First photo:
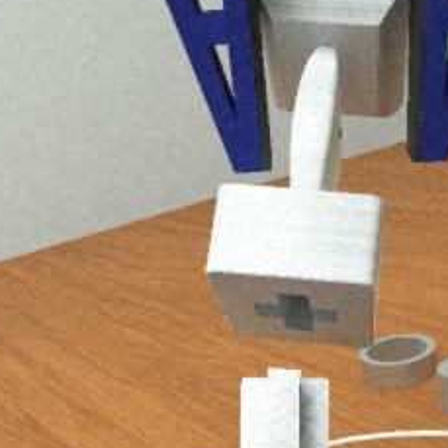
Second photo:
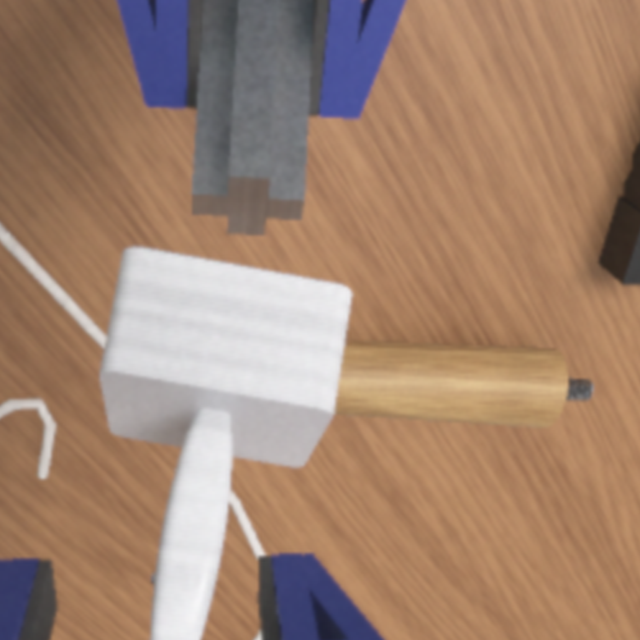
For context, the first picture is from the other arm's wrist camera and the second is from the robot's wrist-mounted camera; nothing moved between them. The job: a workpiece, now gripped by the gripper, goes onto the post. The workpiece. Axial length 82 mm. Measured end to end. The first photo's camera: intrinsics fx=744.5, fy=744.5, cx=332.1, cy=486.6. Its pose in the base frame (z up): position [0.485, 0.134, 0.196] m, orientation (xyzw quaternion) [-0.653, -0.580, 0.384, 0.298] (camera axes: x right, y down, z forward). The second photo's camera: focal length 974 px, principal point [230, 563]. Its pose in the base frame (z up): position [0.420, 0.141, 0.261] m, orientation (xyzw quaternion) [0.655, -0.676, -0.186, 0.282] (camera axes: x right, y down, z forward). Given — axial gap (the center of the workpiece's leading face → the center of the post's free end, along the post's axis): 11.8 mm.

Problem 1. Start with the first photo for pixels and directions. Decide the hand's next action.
Tilt the workpiece's rear end 6 degrees to the left, pivoting on its leading end. Twist it 3 degrees anticlockwise, as seen from its rear end. Move the workpiece 1.3 mm to the left and 1.5 mm nearer to the camera. Then push it straight on.
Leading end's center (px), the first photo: [296, 313]
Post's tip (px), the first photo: [286, 383]
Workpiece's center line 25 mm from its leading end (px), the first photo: [315, 167]
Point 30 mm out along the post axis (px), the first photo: [289, 199]
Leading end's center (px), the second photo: [231, 311]
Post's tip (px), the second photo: [247, 207]
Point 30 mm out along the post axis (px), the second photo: [233, 463]
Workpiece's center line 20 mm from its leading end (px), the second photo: [201, 480]
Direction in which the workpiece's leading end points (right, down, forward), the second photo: [0.16, -0.97, 0.15]
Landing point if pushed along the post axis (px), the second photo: [236, 214]
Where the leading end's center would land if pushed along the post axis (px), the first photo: [295, 387]
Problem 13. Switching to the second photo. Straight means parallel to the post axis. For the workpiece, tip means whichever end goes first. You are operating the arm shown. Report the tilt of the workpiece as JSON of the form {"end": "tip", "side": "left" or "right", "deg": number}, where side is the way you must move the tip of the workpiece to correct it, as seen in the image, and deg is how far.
{"end": "tip", "side": "left", "deg": 6}
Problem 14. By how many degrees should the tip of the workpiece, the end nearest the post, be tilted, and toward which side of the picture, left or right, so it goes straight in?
6° to the left
